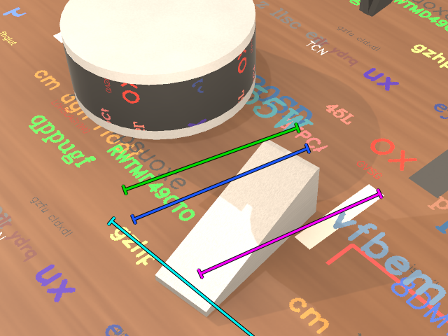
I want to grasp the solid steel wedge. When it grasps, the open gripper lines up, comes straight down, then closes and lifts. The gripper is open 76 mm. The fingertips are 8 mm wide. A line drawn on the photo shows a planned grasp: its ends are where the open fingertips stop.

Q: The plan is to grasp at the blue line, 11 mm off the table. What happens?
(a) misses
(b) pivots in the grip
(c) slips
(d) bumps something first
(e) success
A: c
